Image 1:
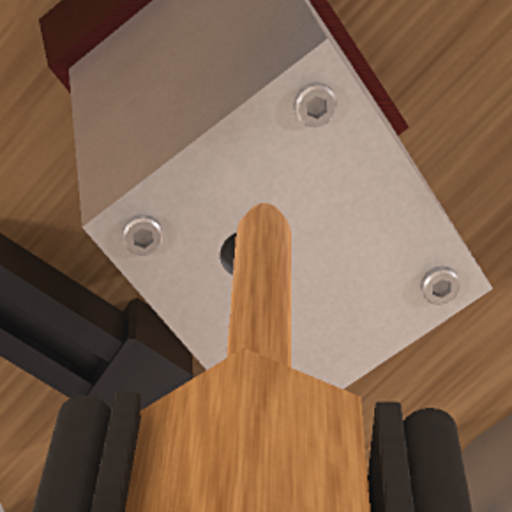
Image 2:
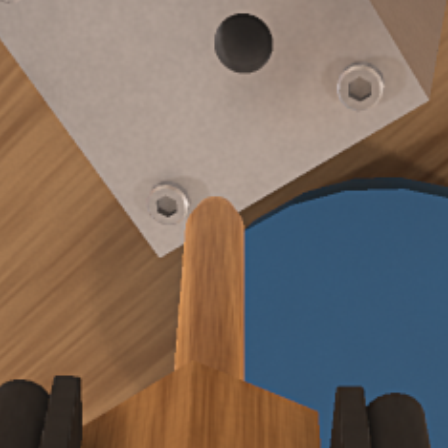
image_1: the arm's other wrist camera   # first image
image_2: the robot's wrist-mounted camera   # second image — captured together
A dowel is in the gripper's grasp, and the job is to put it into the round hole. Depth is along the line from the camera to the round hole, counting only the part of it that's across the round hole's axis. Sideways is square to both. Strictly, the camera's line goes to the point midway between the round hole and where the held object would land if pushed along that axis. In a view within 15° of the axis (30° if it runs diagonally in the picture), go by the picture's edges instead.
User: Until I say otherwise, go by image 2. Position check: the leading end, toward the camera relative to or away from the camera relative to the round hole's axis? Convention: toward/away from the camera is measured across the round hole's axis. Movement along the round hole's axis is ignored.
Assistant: away
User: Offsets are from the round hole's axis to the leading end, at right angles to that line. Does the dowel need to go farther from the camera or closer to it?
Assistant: Closer to the camera, by 11.4 mm.
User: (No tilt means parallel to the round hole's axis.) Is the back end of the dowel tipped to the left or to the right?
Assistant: right
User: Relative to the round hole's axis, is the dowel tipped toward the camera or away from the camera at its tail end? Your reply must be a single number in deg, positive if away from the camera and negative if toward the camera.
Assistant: -4
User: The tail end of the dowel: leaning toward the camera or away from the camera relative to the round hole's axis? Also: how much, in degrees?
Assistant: toward, 4 deg
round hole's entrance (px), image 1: x=244, y=254
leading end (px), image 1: x=264, y=220
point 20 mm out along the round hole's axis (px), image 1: x=267, y=326
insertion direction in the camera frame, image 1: [-0.11, -0.61, 0.78]
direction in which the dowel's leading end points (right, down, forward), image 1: [0.05, -0.61, 0.79]
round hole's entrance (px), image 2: x=243, y=43
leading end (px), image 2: x=215, y=214
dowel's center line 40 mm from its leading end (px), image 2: x=207, y=414
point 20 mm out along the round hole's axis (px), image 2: x=211, y=107
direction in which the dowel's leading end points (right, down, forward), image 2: [0.05, -0.61, 0.79]
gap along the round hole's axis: 17.9 mm
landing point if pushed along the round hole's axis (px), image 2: x=242, y=150
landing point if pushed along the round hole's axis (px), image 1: x=243, y=162
